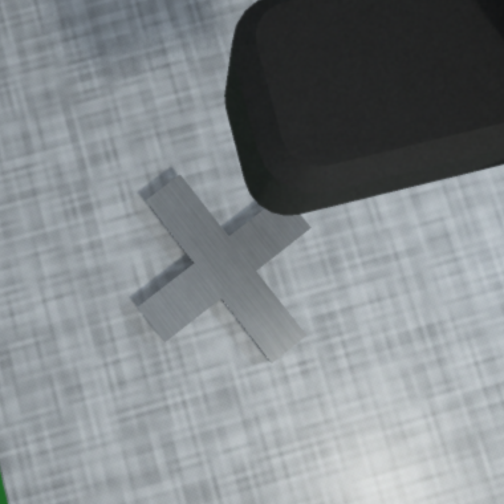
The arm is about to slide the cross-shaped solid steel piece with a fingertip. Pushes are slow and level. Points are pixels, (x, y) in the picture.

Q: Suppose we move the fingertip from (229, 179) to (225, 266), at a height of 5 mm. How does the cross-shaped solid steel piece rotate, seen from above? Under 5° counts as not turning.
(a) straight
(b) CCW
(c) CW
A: a
